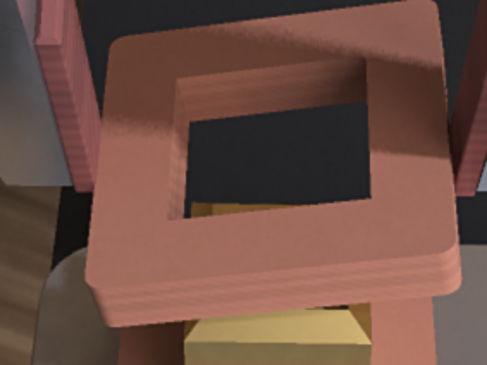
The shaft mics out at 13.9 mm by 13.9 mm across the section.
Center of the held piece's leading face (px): (279, 179)
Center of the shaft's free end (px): (278, 255)
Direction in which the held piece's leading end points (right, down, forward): [0.18, 0.64, 0.75]
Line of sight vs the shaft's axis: 40.6 degrees
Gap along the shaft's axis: 0.002 m
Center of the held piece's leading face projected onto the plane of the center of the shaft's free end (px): (279, 200)
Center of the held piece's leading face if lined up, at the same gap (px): (279, 234)
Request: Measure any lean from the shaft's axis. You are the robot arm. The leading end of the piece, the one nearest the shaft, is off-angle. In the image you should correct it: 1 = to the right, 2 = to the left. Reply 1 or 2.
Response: 2
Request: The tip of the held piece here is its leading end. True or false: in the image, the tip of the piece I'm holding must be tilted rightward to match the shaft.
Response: False
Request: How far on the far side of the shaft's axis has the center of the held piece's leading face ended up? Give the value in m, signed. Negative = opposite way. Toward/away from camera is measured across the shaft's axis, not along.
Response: 0.006
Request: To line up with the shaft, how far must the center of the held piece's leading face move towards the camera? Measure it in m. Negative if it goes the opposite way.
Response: 0.006
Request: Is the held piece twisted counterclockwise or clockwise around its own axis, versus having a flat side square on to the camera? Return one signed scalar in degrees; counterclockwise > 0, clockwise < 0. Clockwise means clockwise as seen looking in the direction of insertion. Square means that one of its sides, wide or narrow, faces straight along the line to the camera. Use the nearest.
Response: -10.4
